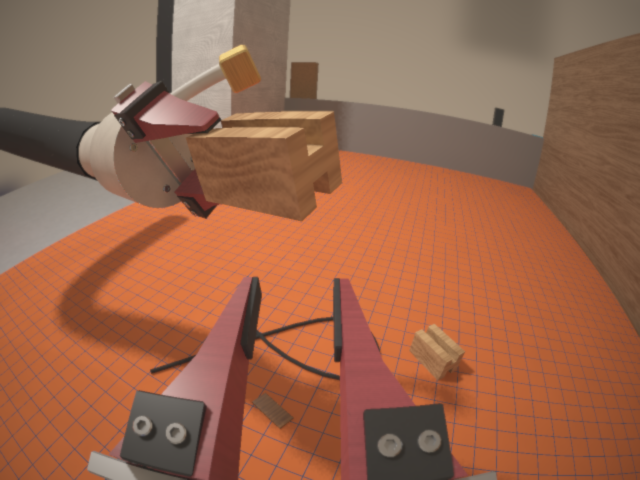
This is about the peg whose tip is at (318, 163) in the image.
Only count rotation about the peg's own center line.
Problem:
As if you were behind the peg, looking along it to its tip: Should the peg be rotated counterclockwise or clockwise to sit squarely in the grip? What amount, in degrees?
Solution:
Clockwise, 18°

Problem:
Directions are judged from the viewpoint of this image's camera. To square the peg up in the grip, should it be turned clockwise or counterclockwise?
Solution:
Counterclockwise
